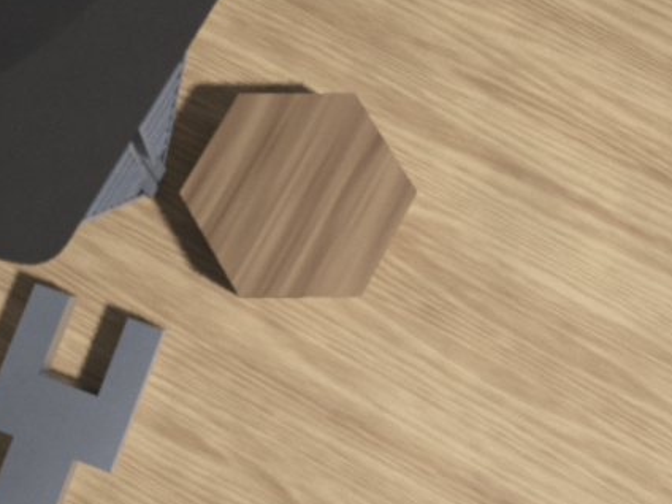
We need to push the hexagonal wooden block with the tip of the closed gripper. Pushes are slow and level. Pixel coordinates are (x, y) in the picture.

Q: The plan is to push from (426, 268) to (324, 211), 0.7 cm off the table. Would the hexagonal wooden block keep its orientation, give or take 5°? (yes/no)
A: yes
